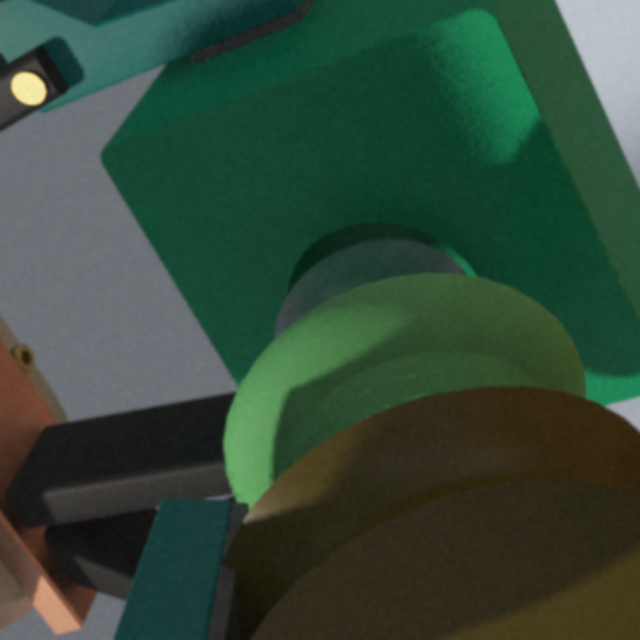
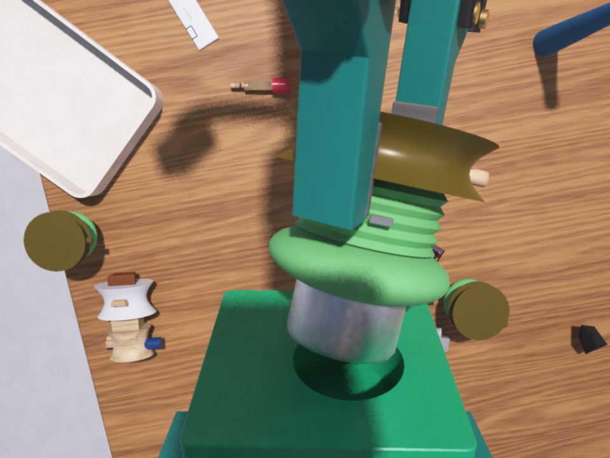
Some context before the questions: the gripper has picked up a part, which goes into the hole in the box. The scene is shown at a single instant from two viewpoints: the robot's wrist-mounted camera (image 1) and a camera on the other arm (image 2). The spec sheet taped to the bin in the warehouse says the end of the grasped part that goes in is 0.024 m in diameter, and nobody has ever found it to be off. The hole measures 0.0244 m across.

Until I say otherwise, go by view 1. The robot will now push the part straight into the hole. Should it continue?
No. Swing the part's tail end 21.5° left, pivoting on its tip. Shift the part 1 mm right and 2 mm away from the camera. Then guide it straight in.
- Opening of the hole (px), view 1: (386, 308)
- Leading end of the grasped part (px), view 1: (375, 319)
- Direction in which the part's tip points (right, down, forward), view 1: [-0.23, -0.46, 0.86]
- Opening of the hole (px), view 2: (348, 359)
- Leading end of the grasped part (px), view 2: (339, 340)
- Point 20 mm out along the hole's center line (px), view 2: (351, 281)
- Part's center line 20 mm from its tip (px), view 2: (360, 251)
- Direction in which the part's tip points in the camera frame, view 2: [-0.21, 0.97, 0.13]
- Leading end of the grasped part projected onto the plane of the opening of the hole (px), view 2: (338, 357)
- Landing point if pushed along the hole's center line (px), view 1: (382, 294)
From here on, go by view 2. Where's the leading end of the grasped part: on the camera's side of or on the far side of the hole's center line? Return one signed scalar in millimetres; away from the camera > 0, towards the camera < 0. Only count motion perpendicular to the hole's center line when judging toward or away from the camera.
0
